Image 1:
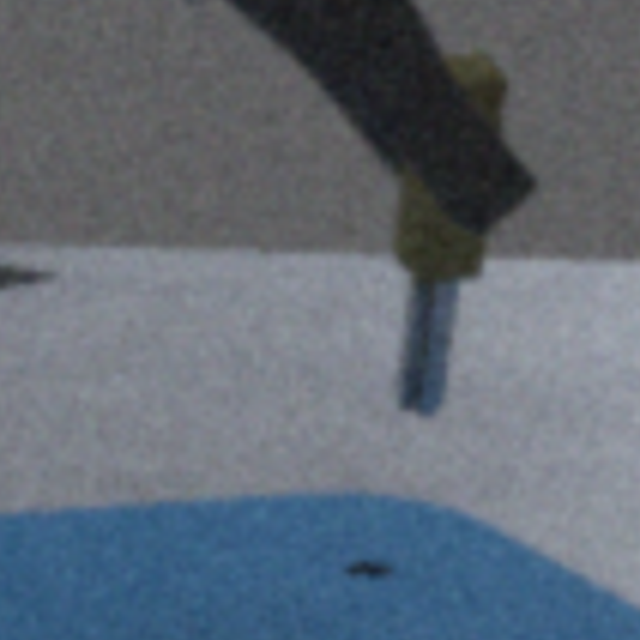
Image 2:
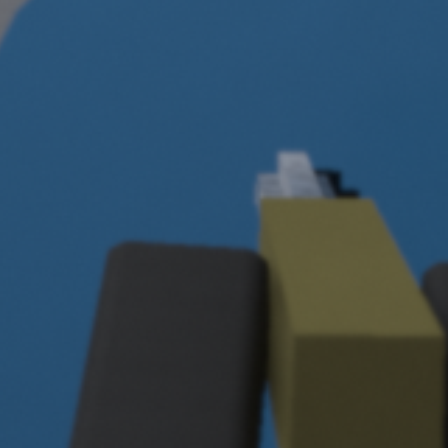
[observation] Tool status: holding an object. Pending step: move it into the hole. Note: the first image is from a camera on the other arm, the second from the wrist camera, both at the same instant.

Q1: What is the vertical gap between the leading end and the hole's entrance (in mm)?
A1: 17.1 mm

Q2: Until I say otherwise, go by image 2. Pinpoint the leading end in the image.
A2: (290, 187)

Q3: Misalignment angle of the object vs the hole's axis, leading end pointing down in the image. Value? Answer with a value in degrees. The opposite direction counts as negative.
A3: -5

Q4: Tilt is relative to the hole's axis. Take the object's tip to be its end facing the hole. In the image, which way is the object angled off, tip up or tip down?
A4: Tip up

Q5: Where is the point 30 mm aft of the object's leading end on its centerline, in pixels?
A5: (346, 358)

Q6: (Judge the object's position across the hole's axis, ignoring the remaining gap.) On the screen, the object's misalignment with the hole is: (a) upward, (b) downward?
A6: (a) upward

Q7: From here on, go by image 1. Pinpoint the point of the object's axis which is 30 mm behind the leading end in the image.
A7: (453, 132)

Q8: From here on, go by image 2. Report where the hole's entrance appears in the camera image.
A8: (327, 204)

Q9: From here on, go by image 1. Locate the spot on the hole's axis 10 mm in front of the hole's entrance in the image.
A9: (374, 474)

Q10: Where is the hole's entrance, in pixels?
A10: (369, 570)

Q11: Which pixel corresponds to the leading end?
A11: (418, 404)

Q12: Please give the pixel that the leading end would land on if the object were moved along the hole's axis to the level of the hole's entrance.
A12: (409, 568)

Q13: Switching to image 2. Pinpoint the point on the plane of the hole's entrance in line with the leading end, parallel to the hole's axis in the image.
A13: (334, 149)

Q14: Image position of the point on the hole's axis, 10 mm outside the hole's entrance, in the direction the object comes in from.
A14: (302, 230)

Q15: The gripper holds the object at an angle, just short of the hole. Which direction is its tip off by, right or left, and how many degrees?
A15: Left, 17 degrees

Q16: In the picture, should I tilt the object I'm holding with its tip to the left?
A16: No

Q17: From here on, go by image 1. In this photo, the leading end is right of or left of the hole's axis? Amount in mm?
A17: right, 4.1 mm

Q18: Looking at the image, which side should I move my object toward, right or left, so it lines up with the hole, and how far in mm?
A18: Left, 4.1 mm
